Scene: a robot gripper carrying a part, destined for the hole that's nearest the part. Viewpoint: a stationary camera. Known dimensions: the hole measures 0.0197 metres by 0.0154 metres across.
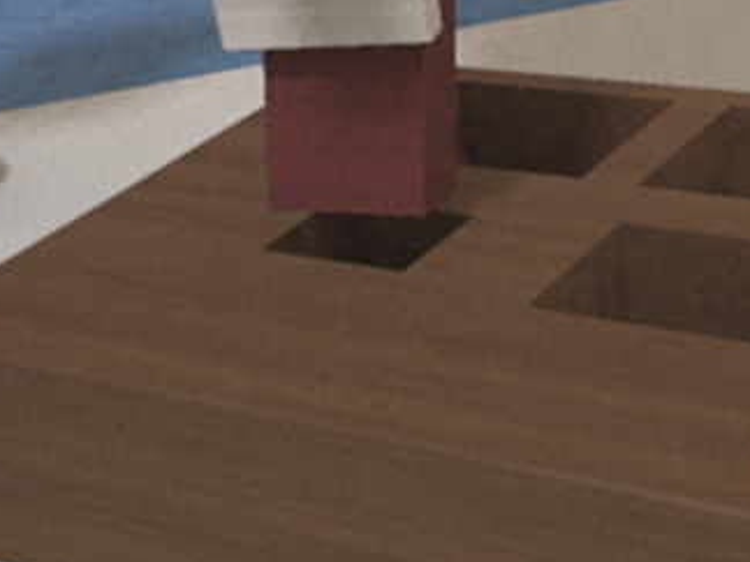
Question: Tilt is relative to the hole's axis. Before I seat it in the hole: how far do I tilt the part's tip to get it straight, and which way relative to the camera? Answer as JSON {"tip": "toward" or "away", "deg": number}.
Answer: {"tip": "away", "deg": 11.5}

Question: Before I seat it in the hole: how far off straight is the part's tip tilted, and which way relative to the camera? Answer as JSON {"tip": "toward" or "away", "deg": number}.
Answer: {"tip": "toward", "deg": 11.5}

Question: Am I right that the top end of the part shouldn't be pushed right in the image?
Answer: Yes

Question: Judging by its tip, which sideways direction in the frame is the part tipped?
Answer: Left

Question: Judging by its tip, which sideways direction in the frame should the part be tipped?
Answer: Right
